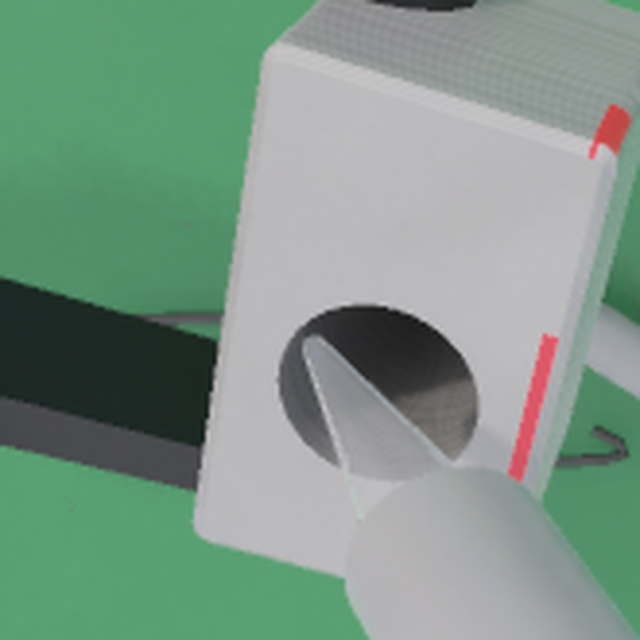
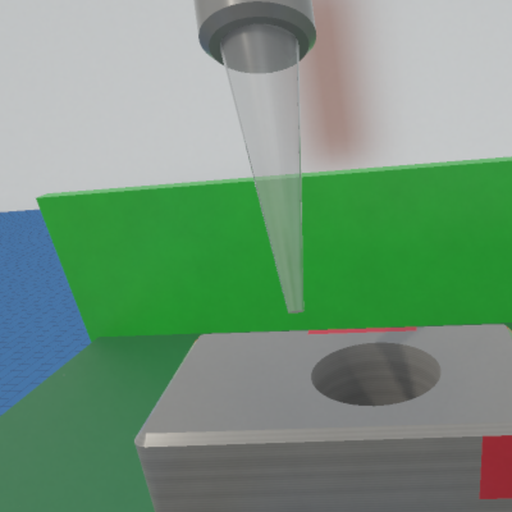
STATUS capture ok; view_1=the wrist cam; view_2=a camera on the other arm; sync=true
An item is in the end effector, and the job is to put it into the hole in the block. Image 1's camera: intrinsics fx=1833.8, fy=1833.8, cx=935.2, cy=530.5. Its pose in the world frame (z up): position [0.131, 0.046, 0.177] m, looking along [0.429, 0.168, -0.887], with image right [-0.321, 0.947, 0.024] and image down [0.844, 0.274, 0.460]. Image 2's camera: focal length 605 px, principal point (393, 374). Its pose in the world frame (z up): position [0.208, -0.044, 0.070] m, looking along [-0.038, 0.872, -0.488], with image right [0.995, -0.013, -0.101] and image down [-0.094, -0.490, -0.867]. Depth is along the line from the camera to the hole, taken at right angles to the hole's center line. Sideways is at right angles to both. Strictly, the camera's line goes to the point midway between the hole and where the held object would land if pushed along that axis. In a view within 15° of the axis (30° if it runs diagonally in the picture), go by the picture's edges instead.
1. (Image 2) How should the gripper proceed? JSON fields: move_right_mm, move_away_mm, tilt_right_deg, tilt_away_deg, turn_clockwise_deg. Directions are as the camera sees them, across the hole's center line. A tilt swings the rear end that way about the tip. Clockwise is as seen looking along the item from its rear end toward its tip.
{"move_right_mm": 9.1, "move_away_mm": 3.0, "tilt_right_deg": 3, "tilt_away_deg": -31, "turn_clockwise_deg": 0}
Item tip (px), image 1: (313, 346)
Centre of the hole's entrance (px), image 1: (379, 395)
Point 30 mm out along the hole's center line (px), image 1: (269, 588)
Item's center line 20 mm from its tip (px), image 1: (392, 469)
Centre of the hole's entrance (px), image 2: (376, 371)
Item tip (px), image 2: (296, 311)
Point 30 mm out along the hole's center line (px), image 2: (363, 122)
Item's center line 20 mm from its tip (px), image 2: (272, 142)
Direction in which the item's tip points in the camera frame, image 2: [0.14, 0.99, -0.02]
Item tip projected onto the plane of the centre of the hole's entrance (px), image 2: (305, 388)
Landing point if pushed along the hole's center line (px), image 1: (350, 291)
